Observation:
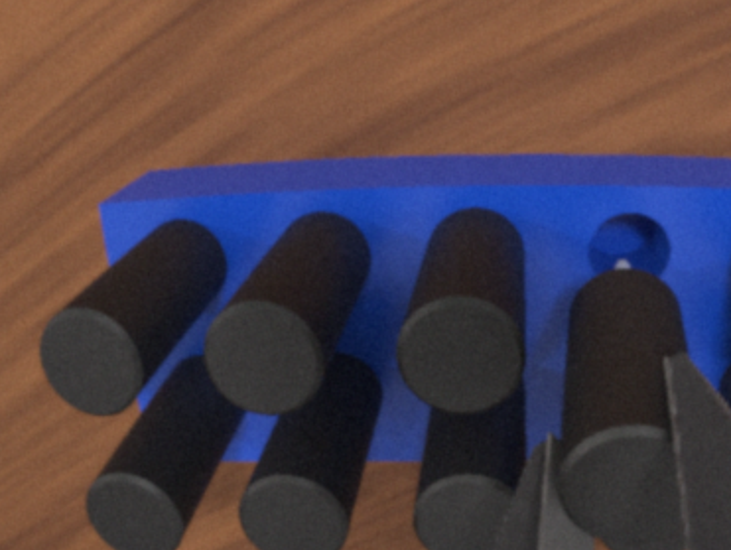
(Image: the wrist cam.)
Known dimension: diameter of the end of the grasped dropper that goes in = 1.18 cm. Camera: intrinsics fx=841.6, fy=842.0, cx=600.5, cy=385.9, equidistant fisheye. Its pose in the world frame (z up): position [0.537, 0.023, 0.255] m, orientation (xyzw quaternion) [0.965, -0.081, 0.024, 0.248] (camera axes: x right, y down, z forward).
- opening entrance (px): (629, 252)
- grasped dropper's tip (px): (622, 264)
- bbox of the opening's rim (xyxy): [588, 212, 670, 290]
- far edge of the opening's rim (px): (641, 288)
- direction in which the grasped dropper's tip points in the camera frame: [0.00, -0.53, 0.85]
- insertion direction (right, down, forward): [-0.09, -0.47, 0.88]
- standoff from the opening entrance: 4 mm
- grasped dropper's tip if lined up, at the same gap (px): (632, 258)
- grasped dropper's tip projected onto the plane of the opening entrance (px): (620, 258)
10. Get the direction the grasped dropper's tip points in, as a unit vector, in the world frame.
[0.10, 0.05, -0.99]
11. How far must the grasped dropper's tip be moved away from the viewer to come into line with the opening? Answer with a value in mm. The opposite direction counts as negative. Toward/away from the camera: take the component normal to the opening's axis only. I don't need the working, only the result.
-1
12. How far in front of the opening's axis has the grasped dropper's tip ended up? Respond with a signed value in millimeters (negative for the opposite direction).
-1
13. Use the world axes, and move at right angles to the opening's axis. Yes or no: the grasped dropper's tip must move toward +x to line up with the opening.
yes
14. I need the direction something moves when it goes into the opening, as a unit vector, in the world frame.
[0.00, 0.00, -1.00]
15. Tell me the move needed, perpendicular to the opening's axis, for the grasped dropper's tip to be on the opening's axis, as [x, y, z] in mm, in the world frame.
[2.2, 1.0, 0.0]
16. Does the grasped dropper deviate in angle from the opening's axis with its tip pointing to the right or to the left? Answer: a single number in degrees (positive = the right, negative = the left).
+5.9
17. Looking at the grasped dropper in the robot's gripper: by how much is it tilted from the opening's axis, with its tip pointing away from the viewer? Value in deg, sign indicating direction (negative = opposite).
-2.0
